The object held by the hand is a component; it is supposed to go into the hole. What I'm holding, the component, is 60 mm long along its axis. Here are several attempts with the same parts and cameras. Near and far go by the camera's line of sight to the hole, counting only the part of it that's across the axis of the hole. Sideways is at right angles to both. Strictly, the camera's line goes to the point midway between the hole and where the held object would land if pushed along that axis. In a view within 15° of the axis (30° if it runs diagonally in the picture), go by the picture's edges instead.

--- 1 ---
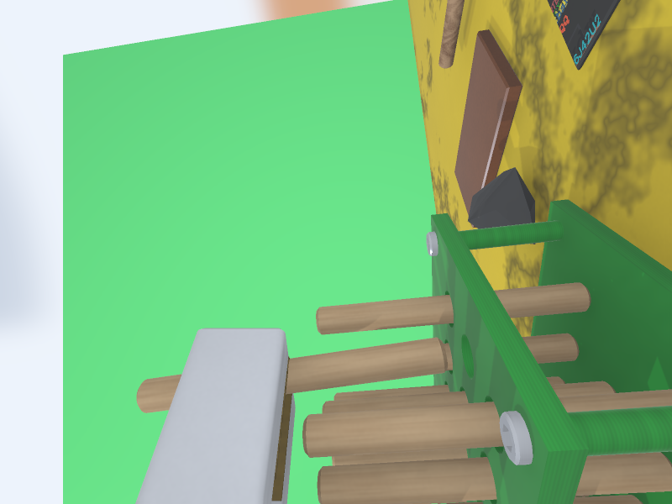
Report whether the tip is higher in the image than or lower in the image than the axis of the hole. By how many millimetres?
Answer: higher, 0.7 mm

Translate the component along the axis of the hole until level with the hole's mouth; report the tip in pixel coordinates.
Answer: (471, 352)

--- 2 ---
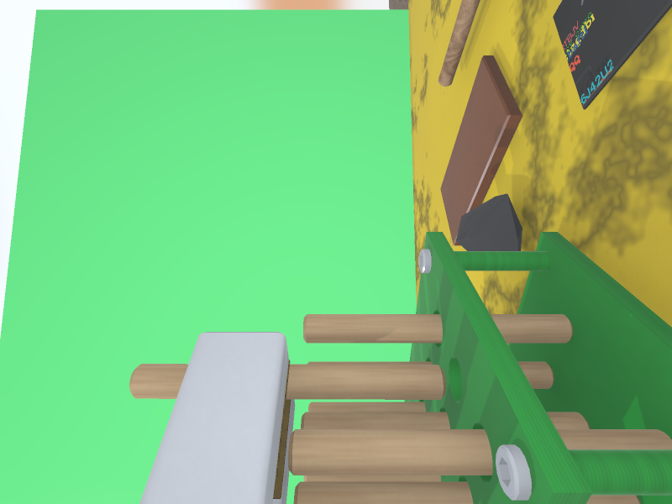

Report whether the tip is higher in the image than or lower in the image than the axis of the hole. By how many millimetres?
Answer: lower, 0.6 mm

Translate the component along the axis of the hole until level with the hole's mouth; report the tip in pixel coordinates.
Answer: (454, 382)

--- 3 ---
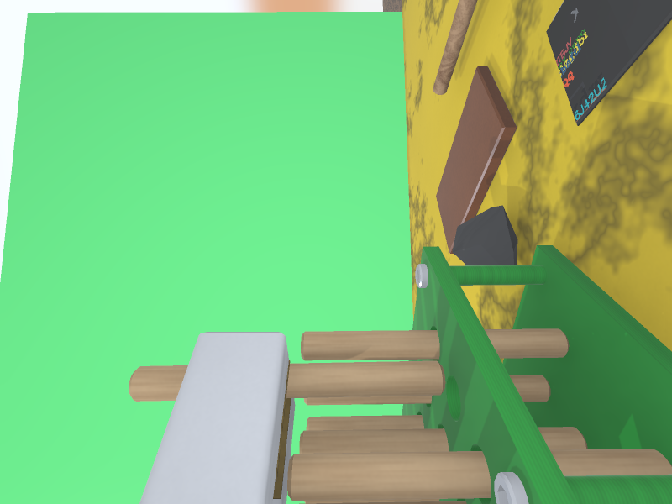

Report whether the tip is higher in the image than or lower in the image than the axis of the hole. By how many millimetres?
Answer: higher, 3.7 mm

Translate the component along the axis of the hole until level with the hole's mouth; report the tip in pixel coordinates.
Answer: (451, 377)

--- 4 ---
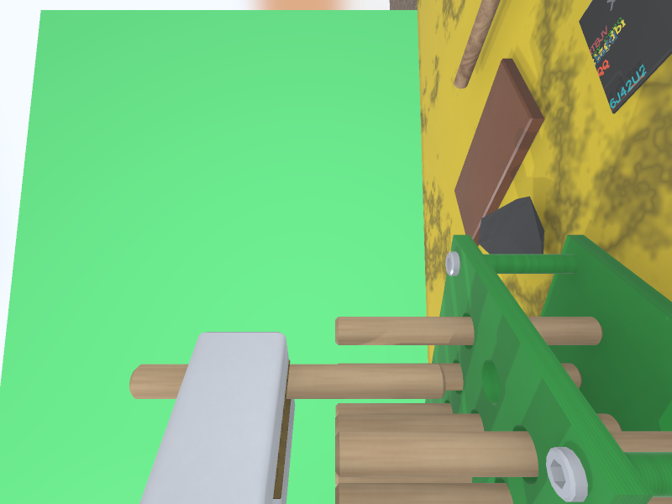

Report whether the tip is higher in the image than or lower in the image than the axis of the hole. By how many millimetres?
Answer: 0.0 mm

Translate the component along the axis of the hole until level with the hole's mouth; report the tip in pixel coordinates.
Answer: (490, 381)

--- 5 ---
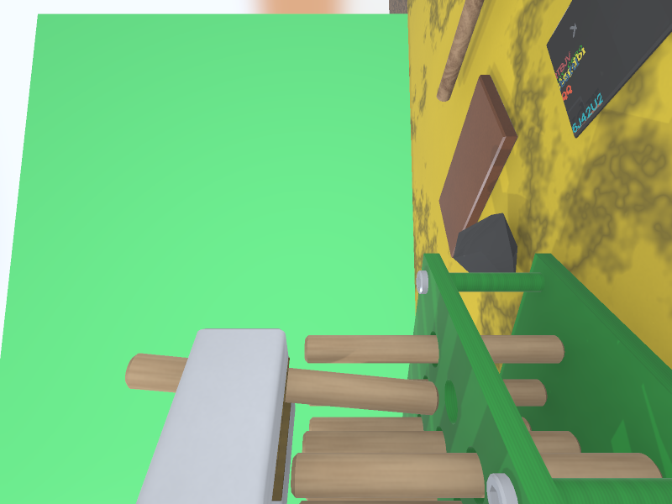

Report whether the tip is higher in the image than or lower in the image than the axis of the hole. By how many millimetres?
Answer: higher, 0.5 mm

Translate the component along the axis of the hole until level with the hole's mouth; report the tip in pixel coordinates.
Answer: (448, 398)

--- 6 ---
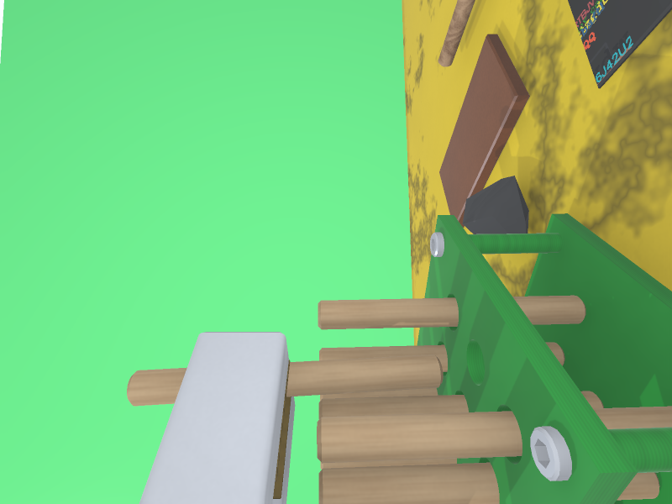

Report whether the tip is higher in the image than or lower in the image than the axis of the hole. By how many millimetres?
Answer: lower, 1.4 mm

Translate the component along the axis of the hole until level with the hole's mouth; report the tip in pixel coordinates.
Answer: (467, 369)

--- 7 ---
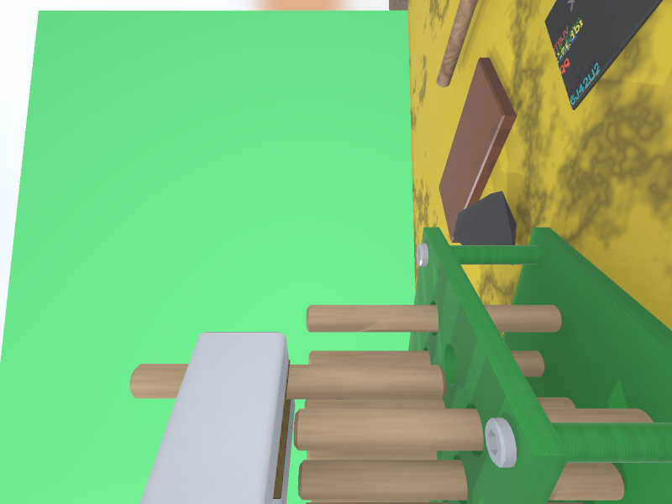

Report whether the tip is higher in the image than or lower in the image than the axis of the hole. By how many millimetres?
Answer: lower, 3.4 mm

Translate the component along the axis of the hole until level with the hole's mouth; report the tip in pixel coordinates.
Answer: (456, 382)
